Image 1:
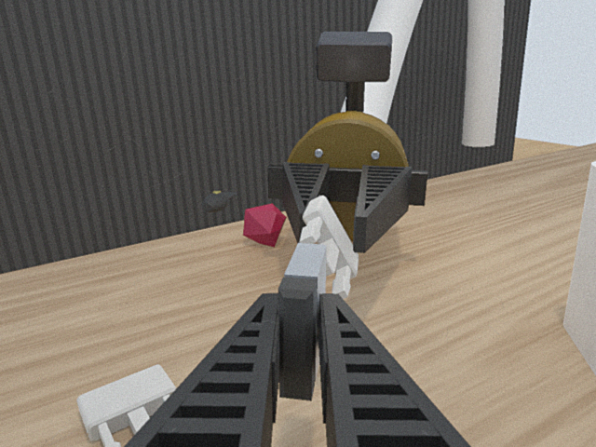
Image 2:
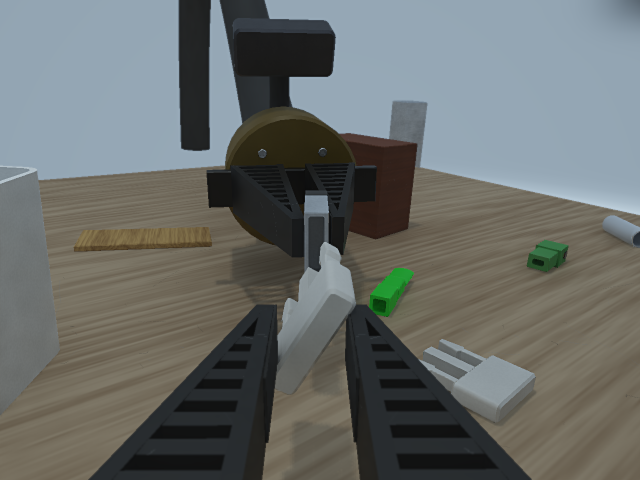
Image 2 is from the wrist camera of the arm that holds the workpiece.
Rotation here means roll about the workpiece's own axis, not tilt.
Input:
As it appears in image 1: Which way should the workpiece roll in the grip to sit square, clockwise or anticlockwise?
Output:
clockwise
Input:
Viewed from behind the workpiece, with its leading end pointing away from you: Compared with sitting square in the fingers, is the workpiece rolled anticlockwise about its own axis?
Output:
no
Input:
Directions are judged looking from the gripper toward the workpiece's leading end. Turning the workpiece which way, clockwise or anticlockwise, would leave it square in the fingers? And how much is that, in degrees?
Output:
30° anticlockwise
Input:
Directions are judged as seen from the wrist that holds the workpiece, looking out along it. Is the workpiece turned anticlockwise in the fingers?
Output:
no
